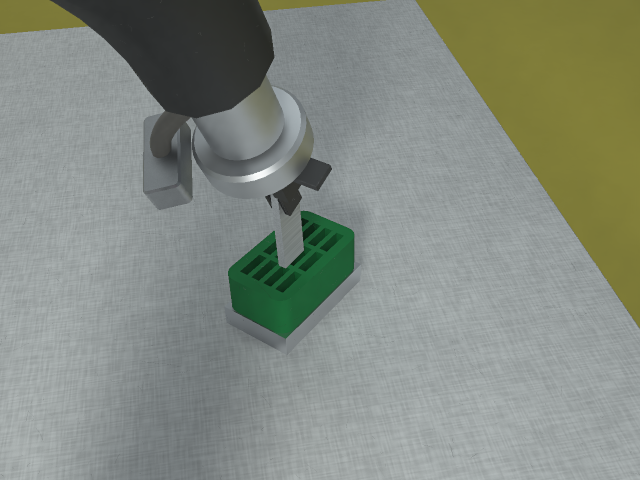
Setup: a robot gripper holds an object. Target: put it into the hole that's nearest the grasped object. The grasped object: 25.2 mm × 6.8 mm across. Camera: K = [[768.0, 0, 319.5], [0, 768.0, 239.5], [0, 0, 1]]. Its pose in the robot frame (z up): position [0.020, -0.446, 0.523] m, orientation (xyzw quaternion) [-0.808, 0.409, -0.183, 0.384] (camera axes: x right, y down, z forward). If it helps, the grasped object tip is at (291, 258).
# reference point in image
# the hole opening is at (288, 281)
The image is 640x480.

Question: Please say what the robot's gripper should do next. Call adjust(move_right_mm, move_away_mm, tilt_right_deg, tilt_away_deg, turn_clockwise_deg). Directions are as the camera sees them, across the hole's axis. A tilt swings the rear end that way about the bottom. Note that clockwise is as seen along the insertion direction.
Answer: adjust(-3.4, 2.7, 2, -1, 2)

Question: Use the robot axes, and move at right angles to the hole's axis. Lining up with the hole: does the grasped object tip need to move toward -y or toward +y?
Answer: +y

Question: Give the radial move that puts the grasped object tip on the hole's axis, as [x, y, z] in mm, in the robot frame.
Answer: [-0.1, 4.3, 0.0]

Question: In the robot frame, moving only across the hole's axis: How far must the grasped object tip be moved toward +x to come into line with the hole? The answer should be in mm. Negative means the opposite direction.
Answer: -0.1

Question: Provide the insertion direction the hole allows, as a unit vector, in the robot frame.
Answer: [0.00, 0.00, -1.00]

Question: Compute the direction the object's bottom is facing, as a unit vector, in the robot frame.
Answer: [0.02, -0.04, -1.00]
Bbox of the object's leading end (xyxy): [278, 247, 303, 268]
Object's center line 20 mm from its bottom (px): (289, 238)
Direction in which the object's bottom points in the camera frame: [0.06, 0.77, 0.63]
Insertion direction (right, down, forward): [0.02, 0.77, 0.64]
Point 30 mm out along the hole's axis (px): (287, 254)
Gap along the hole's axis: 28.1 mm
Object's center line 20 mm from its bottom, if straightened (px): (290, 238)
